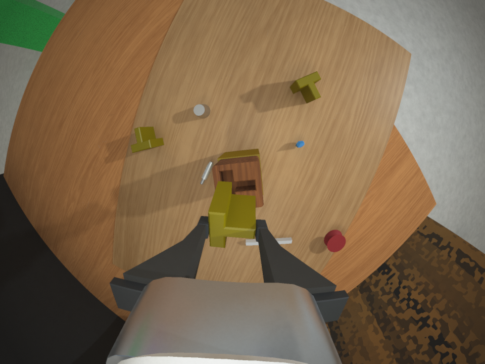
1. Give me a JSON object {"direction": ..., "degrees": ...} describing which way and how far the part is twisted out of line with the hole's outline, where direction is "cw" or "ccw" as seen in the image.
{"direction": "cw", "degrees": 10}
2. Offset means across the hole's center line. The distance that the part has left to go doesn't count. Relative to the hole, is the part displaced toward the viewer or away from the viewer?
Away from the viewer
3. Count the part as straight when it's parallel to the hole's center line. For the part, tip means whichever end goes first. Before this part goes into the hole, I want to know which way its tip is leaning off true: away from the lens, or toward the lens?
Toward the lens
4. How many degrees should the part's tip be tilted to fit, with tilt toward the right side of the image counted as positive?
3°
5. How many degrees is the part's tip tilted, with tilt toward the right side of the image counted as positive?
-3°
